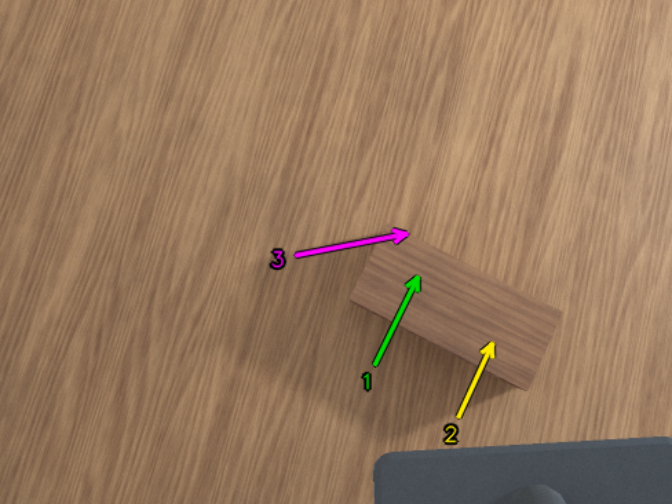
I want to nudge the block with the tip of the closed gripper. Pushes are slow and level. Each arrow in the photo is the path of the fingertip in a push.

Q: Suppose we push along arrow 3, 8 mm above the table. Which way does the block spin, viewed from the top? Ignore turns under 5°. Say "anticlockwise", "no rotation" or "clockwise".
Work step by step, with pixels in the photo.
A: The push goes from (296, 255) to (405, 234).
In the photo, it goes mostly right.
The center of mass is at (452, 306).
The push's line passes above the center of mass.
Pushing right, above the center of mass, turns it clockwise.
Answer: clockwise
